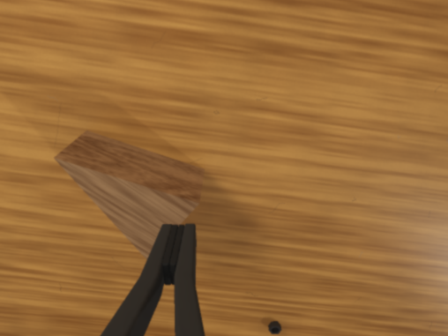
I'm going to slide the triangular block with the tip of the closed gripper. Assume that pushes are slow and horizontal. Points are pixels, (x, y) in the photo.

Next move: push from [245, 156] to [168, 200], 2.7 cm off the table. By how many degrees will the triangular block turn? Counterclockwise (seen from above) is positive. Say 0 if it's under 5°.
-28

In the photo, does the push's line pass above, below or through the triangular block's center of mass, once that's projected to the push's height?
Below it
